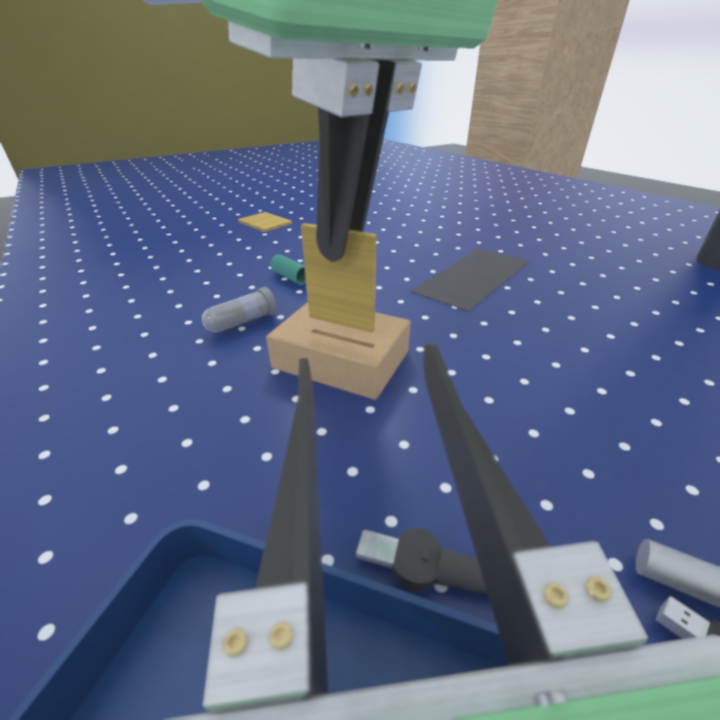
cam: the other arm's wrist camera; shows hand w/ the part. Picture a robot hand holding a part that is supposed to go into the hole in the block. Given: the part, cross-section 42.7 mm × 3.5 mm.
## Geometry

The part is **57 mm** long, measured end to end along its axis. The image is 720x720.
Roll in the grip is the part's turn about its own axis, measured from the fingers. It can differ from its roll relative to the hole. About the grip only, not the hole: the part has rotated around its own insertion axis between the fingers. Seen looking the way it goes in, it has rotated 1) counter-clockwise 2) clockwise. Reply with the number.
1
